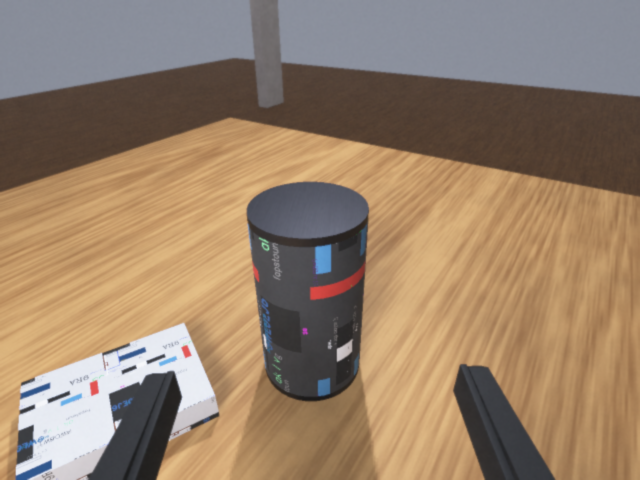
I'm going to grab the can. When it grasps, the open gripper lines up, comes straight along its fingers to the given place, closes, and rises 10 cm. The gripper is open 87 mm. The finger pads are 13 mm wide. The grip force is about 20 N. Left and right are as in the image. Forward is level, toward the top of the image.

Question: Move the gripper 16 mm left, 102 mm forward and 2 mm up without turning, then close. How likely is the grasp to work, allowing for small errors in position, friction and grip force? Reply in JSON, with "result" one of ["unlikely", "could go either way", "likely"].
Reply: {"result": "likely"}

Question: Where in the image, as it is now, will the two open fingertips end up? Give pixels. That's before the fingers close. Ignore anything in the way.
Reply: (207, 218) and (371, 215)

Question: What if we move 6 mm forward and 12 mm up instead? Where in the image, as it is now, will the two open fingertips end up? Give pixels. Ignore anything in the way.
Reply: (178, 341) and (456, 335)

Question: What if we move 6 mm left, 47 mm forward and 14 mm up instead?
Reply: (193, 260) and (413, 256)

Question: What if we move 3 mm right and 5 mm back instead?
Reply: (184, 397) and (471, 391)

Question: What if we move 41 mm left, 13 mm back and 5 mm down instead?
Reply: (29, 432) and (325, 425)
